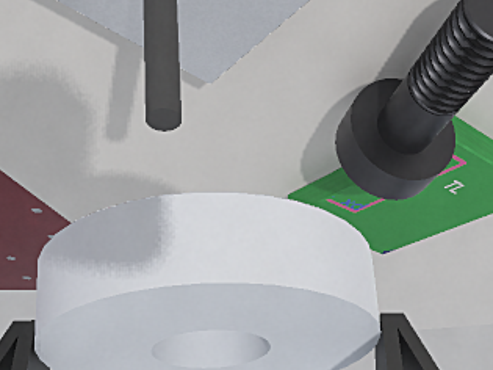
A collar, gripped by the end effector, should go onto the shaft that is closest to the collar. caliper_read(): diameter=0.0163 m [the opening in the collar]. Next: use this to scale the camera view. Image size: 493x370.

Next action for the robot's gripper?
Tilt the collar's tail end 2 deg closer to the camera, pivoting on its leading end. Move the collar 5.9 mm left and 9.4 mm farther from the camera. Then guide it straight on.
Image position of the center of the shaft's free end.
[163, 120]
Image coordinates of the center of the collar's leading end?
[208, 274]
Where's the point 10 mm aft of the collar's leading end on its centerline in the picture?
[210, 340]
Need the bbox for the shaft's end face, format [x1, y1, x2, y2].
[145, 108, 181, 131]
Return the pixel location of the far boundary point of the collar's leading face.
[206, 329]
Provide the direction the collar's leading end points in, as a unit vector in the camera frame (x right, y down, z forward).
[-0.07, -0.94, 0.33]
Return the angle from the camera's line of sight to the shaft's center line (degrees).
52
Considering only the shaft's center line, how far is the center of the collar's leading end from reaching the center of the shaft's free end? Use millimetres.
33.9 mm
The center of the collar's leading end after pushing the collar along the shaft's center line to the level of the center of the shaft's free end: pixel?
[198, 82]
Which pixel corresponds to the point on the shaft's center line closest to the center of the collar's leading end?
[169, 303]
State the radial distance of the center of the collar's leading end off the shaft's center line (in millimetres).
11.1
